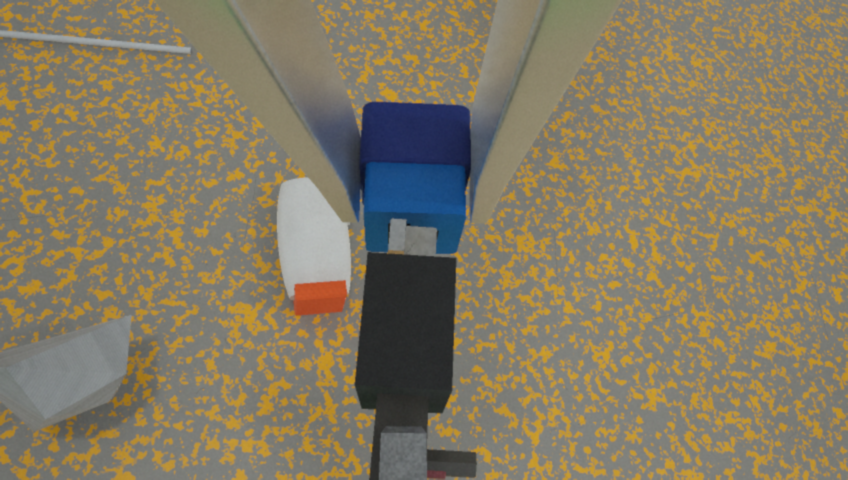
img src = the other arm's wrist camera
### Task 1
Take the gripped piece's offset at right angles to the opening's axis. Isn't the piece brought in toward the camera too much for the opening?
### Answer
Yes
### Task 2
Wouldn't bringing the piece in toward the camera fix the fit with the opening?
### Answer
No
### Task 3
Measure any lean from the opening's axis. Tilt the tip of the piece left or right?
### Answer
Left
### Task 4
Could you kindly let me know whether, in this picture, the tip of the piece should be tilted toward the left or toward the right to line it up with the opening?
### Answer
The tip should be tilted toward the left.
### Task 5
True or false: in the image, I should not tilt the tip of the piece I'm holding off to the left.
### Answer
False
